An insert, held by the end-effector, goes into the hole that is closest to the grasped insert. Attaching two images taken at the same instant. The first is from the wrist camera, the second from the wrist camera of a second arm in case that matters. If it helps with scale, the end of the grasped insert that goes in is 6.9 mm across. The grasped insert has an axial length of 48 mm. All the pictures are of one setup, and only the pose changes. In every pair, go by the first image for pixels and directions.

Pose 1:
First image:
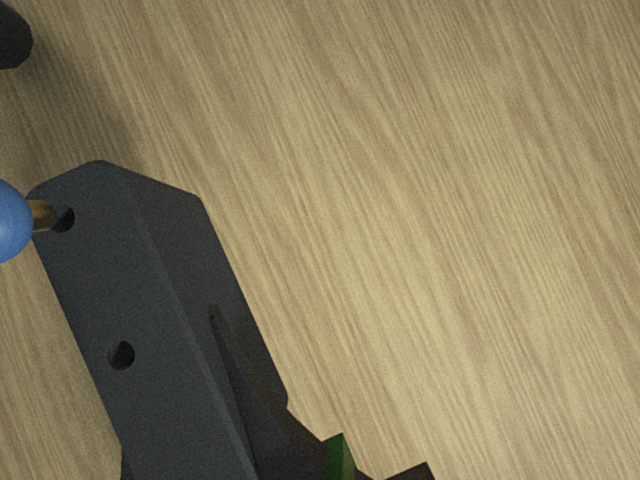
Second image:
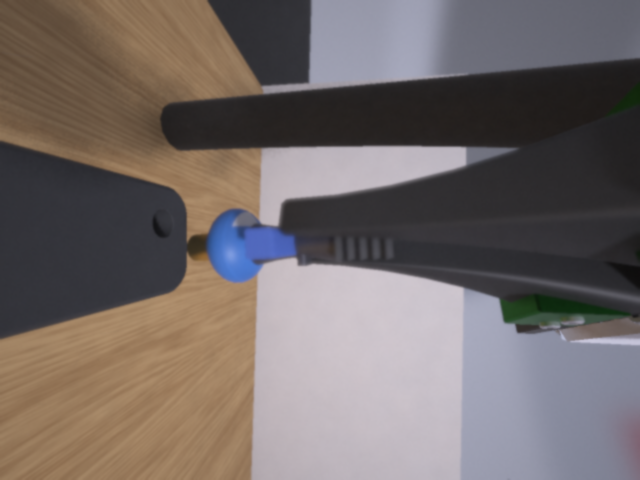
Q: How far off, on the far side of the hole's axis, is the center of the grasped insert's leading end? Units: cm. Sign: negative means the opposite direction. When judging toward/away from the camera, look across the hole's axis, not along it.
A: -0.7

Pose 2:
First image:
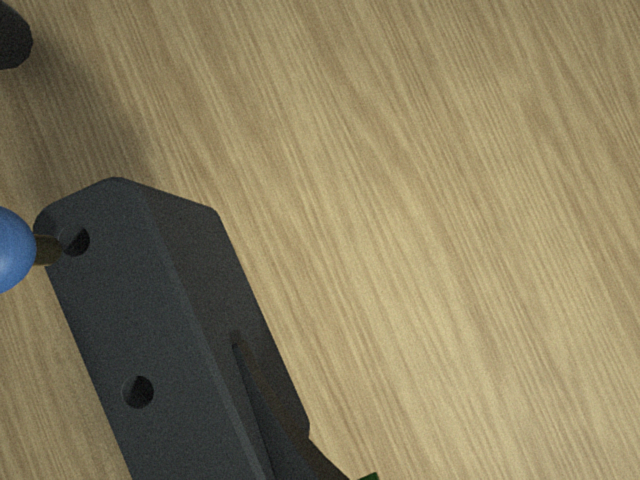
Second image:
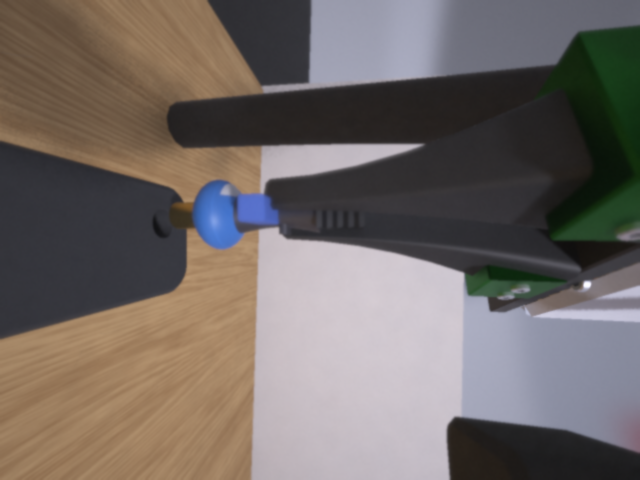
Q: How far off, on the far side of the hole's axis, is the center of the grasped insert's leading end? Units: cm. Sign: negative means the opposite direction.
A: 0.1
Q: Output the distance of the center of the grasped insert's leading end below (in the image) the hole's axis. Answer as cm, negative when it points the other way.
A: 0.2

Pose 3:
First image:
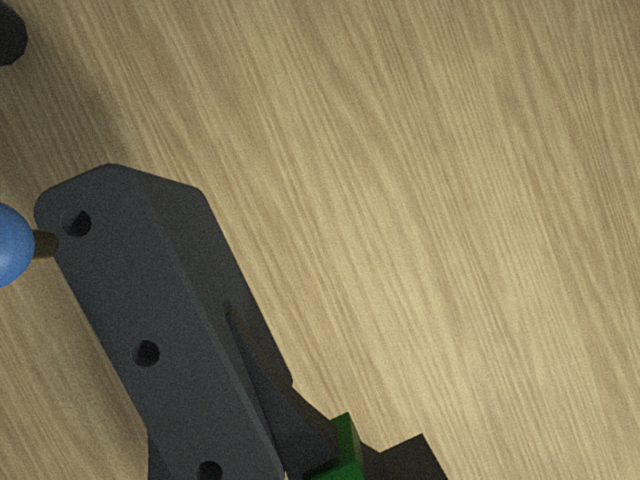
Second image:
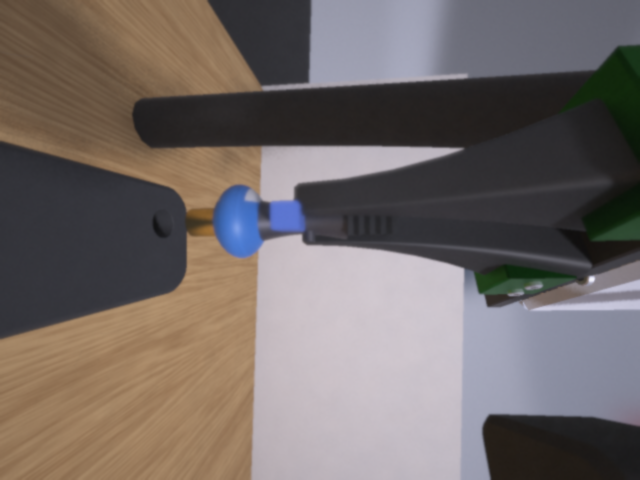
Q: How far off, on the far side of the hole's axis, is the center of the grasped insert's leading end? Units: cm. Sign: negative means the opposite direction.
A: -0.2
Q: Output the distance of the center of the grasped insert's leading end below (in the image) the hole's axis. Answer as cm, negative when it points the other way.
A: 0.5
